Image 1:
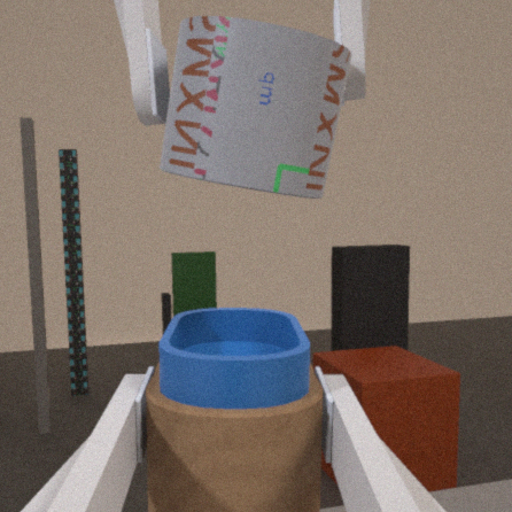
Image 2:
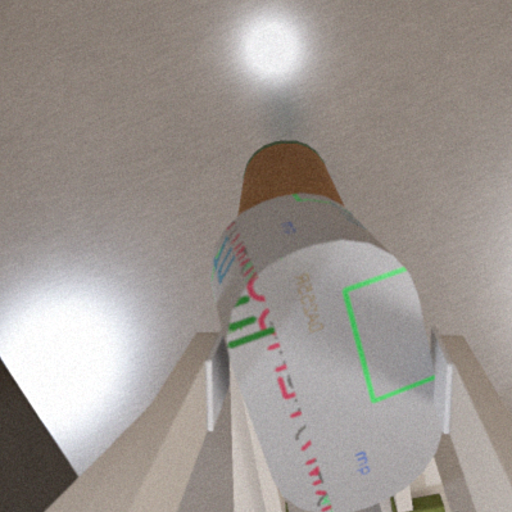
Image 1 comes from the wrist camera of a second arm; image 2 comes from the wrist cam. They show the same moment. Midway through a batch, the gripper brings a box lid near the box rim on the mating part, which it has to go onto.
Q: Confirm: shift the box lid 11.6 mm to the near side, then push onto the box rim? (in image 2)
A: No. That move goes the wrong way. Tilt the box lid's back end 10° left and 5° to the near side, pivoting on its leading end. Roll it 6° clockwise, as seen from its back end. Shift the box lid 11.6 mm to the far side. Then push it straight on.
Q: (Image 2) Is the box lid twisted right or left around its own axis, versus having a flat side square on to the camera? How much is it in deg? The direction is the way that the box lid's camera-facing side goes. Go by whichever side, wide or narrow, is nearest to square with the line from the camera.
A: 10° right
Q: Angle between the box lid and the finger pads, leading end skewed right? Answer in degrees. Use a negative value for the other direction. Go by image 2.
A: -16
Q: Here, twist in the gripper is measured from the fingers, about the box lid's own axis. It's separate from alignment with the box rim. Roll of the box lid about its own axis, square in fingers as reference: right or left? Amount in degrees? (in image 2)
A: 15° left
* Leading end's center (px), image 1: [235, 180]
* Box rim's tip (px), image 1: [234, 328]
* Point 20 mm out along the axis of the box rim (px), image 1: [235, 241]
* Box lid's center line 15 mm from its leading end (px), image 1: [246, 116]
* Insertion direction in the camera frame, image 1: [0.00, 0.99, 0.13]
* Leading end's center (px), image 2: [306, 317]
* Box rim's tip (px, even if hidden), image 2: [305, 305]
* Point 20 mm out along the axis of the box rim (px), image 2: [310, 336]
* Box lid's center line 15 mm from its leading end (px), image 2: [323, 350]
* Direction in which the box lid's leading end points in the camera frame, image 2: [-0.28, -0.33, 0.90]
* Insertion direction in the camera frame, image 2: [-0.10, -0.28, 0.95]
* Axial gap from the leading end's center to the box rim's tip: 34.0 mm
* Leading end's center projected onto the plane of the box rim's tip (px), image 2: [298, 267]
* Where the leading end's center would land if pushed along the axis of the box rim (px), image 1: [234, 318]
